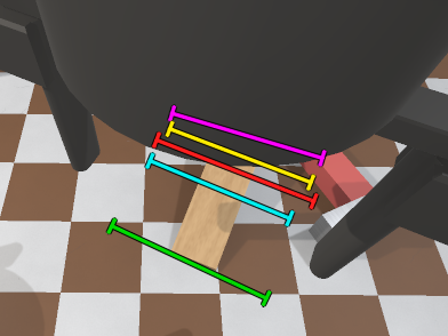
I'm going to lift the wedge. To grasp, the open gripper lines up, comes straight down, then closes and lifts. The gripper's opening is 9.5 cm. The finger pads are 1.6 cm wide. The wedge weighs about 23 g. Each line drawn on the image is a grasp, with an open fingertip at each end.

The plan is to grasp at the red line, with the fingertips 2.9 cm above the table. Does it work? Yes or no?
No
